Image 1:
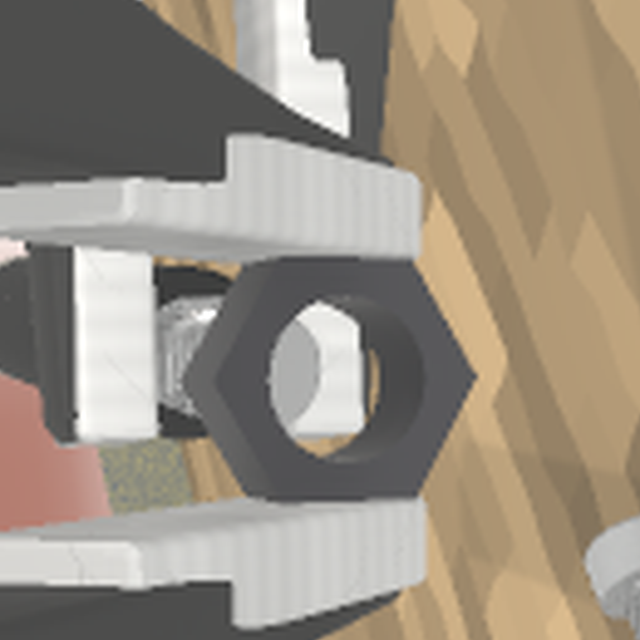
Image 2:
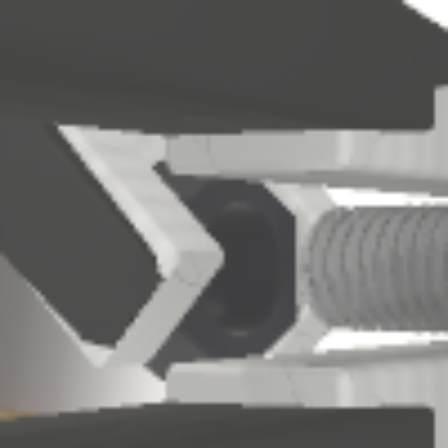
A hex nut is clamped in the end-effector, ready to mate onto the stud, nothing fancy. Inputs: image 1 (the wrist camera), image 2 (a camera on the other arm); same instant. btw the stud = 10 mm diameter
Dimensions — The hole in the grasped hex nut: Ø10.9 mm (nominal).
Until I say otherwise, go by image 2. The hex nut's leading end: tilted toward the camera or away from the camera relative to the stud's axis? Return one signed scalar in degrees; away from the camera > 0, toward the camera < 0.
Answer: 4

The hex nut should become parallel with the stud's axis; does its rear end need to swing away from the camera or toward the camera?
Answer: away

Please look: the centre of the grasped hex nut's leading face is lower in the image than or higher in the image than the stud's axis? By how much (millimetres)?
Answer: lower, 0.1 mm

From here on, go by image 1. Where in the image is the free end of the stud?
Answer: [261, 369]

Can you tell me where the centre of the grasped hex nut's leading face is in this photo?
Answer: [306, 379]

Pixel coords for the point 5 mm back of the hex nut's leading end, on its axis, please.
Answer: [330, 379]

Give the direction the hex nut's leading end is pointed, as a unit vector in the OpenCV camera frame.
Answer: [-0.32, 0.01, 0.95]

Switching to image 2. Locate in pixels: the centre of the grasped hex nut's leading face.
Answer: [241, 269]

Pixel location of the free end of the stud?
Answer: [337, 268]

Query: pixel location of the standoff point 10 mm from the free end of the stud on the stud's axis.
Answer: [241, 268]

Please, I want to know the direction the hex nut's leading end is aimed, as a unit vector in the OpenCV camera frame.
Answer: [0.88, 0.00, -0.47]

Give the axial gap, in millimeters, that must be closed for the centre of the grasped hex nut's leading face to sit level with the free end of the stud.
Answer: 10.0 mm

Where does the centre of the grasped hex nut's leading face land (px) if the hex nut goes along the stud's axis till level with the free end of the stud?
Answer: [337, 269]

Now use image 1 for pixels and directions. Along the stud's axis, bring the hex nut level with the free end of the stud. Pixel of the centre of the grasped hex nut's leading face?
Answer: [262, 369]
